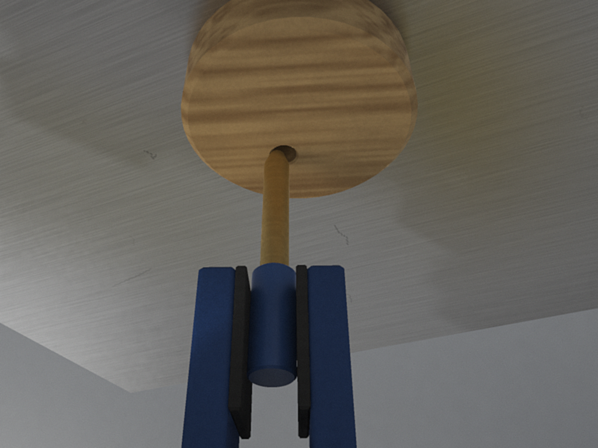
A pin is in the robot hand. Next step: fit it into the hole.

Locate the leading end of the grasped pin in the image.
(277, 155)
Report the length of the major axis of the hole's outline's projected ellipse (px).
26 px
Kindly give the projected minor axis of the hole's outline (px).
18 px
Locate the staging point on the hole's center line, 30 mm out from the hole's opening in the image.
(284, 244)
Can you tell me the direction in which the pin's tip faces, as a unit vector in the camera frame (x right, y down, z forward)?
[-0.01, -0.77, 0.63]
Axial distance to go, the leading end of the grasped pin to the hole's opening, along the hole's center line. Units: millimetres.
0 mm
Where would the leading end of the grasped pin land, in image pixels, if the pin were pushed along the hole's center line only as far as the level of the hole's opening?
(277, 154)
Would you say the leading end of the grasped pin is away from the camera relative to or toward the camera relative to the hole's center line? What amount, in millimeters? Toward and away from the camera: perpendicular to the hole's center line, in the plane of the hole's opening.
0 mm
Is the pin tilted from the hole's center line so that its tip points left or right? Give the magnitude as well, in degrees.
Right, 0.6 deg
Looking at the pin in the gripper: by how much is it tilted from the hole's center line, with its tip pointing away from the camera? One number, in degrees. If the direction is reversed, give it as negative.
2.1
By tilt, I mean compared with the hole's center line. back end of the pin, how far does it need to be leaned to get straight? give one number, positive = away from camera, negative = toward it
+2.1°
